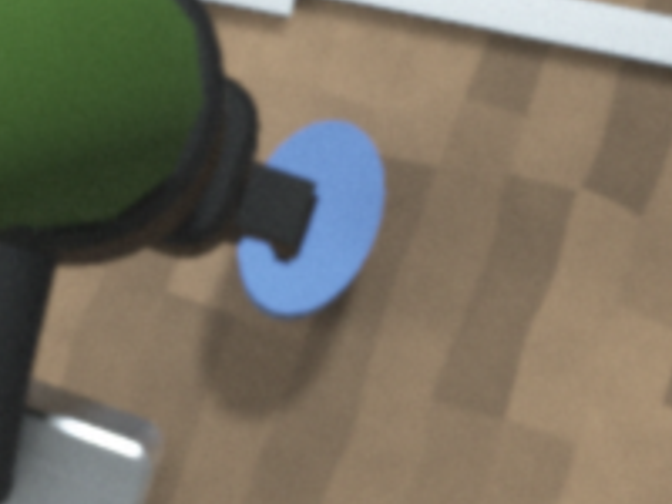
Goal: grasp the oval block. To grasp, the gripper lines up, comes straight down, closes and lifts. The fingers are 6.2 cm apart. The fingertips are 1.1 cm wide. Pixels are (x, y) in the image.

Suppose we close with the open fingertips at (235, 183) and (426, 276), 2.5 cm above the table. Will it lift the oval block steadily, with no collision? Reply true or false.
true
